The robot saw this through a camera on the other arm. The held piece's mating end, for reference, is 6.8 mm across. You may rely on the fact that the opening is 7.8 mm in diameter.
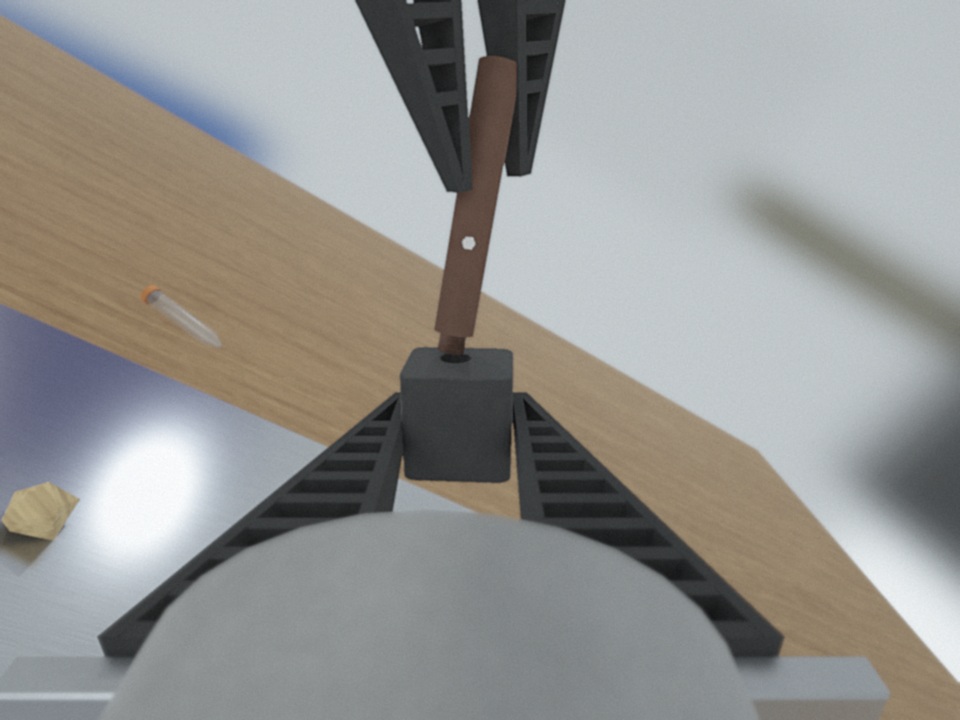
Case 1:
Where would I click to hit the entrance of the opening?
(455, 358)
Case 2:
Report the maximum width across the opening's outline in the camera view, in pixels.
31
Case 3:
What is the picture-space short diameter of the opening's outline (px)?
10
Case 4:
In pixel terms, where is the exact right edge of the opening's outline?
(471, 357)
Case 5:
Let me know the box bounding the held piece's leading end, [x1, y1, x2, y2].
[437, 348, 463, 354]
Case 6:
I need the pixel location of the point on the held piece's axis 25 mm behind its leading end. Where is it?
(467, 253)
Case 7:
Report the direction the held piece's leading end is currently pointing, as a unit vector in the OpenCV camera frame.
[-0.18, 0.97, 0.19]
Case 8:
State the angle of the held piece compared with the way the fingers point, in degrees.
21.8
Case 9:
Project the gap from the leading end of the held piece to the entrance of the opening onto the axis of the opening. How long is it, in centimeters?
0.11 cm
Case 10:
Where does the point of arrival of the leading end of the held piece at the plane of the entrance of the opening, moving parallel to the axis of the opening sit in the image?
(450, 355)
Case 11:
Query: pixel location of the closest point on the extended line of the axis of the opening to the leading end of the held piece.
(455, 353)
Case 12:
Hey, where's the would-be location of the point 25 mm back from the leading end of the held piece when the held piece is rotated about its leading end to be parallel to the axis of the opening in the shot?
(449, 253)
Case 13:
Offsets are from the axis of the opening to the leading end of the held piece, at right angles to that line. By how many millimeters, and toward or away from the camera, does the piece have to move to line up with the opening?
1.9 mm toward the camera.
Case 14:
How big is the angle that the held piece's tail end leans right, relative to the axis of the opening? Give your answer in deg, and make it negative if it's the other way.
10.2
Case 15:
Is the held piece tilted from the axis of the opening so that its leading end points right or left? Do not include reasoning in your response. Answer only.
left
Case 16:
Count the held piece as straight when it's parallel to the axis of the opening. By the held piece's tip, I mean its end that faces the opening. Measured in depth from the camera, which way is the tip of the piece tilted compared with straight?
Toward the camera
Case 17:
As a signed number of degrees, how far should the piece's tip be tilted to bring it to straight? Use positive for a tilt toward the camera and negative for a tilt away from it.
-7.4°
